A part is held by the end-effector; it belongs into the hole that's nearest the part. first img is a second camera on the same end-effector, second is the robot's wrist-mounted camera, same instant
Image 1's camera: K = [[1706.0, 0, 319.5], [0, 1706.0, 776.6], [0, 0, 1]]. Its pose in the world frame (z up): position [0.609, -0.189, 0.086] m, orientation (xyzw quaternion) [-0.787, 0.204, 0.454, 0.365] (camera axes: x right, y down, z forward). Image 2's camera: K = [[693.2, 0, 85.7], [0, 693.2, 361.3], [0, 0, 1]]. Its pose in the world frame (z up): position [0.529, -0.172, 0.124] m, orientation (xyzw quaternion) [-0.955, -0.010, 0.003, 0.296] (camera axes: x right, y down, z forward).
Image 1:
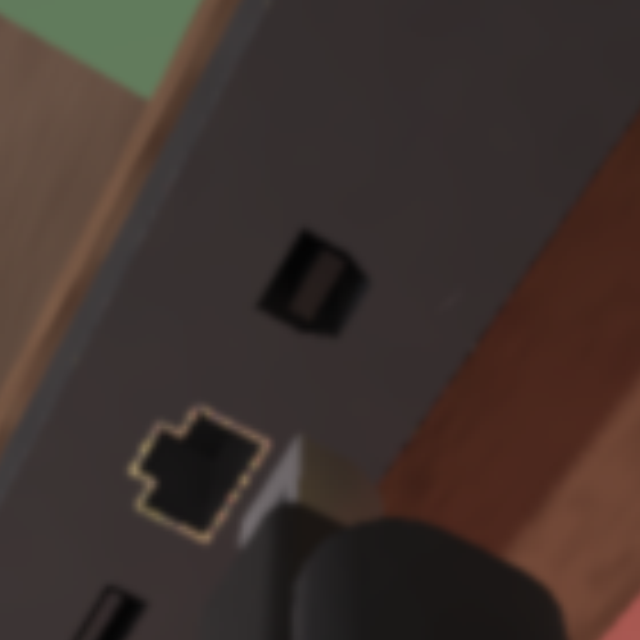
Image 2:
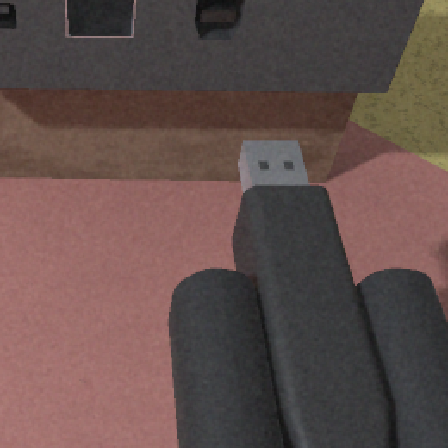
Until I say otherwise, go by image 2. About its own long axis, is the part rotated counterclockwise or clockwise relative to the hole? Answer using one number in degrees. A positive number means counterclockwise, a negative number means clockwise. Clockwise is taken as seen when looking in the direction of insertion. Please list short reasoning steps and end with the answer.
Across its tip, its midline runs from (238, 159) to (291, 159)
Matched to the hole, that would run from (238, 159) to (291, 159)
So it's rolled about 0°
=> 0
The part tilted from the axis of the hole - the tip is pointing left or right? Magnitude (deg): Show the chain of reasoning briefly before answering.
Tip at (264, 159)
30 mm back along its center line: (299, 316)
If it were straight, that would be at (294, 316)
The difference has a component of 5.1 px right
At about 8.29 px/mm, that's 5.1 / 8.29 = 0.6 mm
Its back end leans asin(0.6 / 30) = 1° that way, so its tip points left
=> 1° left
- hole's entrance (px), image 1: (317, 289)
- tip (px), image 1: (316, 500)
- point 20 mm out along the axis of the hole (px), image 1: (313, 397)
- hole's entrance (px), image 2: (218, 18)
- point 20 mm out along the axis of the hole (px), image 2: (228, 83)
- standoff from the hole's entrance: 41.3 mm
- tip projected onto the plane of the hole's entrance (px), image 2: (237, 11)
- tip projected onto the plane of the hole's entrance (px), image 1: (322, 251)
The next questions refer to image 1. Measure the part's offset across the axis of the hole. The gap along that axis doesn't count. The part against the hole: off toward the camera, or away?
toward the camera
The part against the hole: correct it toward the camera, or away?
away
